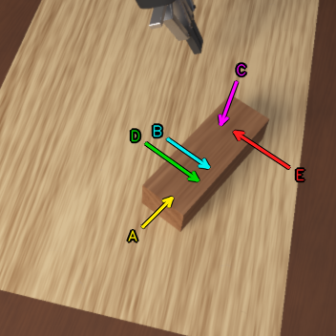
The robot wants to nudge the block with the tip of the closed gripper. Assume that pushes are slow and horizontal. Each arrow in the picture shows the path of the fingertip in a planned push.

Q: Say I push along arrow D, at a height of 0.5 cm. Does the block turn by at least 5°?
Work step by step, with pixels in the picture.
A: The push goes from (146, 143) to (197, 180).
In the picture, it goes mostly right.
The center of mass is at (206, 160). Projected to the push's height, it's at (204, 167).
The push's line passes below the center of mass.
Pushing right, below the center of mass, turns it counterclockwise.
Answer: Yes
